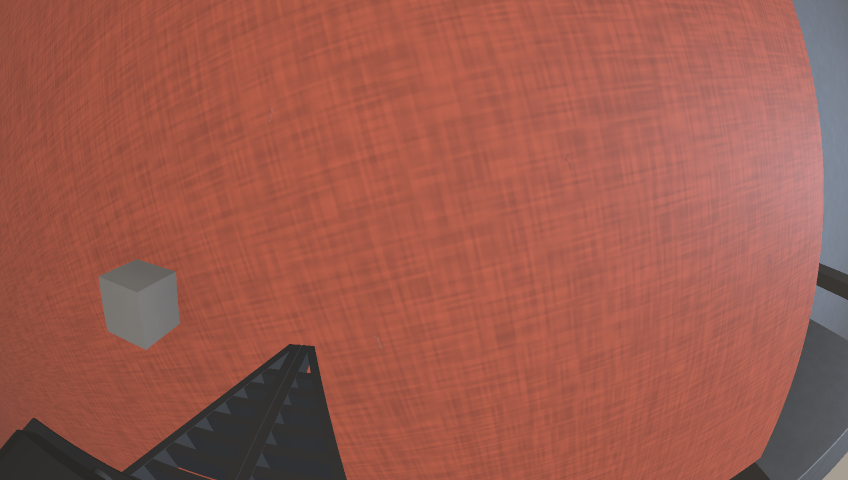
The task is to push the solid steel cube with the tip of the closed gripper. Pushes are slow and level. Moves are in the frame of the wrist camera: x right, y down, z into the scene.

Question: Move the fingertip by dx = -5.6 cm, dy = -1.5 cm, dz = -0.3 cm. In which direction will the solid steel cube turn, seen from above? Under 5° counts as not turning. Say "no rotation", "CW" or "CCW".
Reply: CCW

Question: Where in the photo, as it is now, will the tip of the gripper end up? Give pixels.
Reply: (153, 292)
